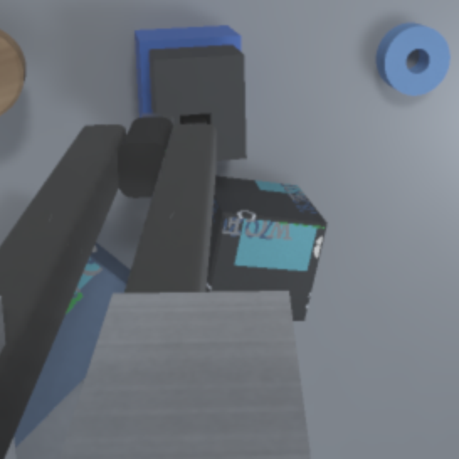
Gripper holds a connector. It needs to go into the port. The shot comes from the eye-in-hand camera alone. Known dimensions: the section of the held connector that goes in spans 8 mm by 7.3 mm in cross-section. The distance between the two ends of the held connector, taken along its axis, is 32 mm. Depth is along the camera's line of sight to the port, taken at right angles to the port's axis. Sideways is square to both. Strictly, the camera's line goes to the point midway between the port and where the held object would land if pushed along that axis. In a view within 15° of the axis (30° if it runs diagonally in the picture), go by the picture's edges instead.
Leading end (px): (158, 126)
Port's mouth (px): (195, 127)
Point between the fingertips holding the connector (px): (150, 146)
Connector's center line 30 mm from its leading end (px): (143, 167)
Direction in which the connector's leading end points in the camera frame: [-0.04, -0.24, 0.97]
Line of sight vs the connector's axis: 18°
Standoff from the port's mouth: 7.5 mm
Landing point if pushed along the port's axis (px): (155, 119)
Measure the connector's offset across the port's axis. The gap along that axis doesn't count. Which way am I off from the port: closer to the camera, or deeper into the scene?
Closer to the camera.
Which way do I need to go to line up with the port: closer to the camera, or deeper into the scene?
Deeper into the scene.
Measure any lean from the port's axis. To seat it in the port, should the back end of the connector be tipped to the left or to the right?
right
